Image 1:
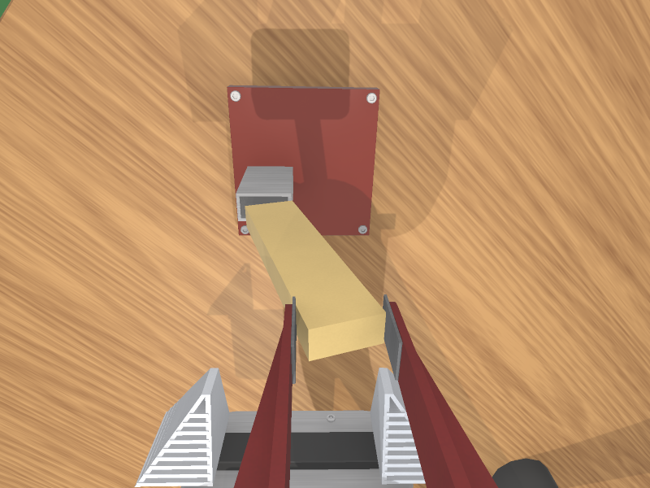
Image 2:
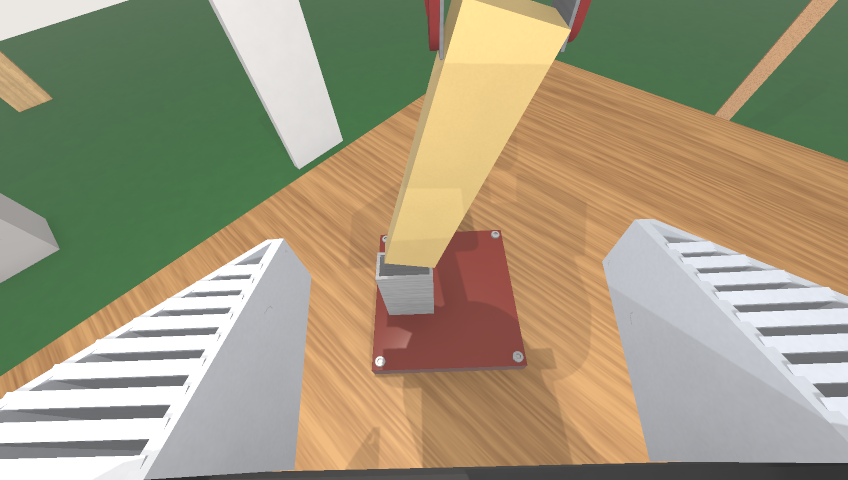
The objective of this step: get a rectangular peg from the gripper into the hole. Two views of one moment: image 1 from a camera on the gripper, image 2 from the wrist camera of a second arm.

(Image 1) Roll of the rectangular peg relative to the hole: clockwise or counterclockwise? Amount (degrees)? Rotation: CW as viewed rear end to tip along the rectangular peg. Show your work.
Across its tip, its midline runs from (245, 216) to (292, 210)
Matched to the hole, that would run from (245, 216) to (292, 211)
So it's rolled about 1° counterclockwise
Answer: Counterclockwise, 1°
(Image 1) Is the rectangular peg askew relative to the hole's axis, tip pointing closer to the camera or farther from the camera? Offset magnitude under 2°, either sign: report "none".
Farther
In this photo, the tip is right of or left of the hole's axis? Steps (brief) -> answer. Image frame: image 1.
Tip at (269, 213), hole at (264, 207)
Gap along the axis ≈ 10.0 mm
Pushed straight in, it lands at (270, 207)
Its miss has a component of 6.4 px right
Scale that way ≈ 1.67 px/mm
Offset = 6.4 / 1.67 = 3.8 mm
Answer: Right
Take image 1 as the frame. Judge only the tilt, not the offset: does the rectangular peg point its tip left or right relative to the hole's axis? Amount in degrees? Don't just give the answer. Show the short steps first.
Tip at (269, 213)
50 mm back along its center line: (292, 249)
If it were straight, that would be at (262, 253)
The difference has a component of 28.8 px right
At about 2.1 px/mm, that's 28.8 / 2.1 = 13.7 mm
Its rear end leans asin(13.7 / 50) = 16° that way, so its tip points left
Answer: Left, 16°
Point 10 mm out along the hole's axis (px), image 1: (262, 213)
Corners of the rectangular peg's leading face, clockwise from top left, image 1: (244, 205), (292, 200), (292, 221), (246, 227)
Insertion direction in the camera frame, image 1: [-0.05, -0.44, 0.89]
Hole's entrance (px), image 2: (404, 264)
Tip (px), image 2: (409, 255)
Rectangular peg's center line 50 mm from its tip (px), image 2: (434, 195)
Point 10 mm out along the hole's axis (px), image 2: (402, 255)
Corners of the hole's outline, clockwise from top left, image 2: (380, 255), (428, 253), (429, 274), (379, 276)
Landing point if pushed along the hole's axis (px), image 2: (411, 264)
